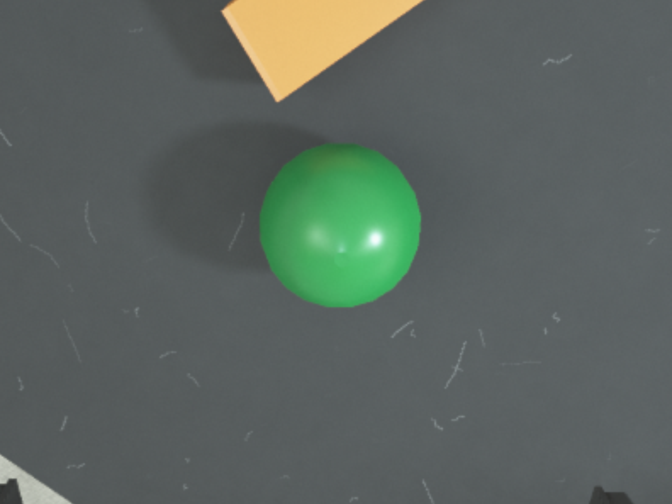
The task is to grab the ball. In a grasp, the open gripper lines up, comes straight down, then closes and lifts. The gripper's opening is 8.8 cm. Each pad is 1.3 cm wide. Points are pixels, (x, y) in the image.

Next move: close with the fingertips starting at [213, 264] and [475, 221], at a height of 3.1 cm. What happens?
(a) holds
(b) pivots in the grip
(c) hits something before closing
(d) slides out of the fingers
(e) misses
a
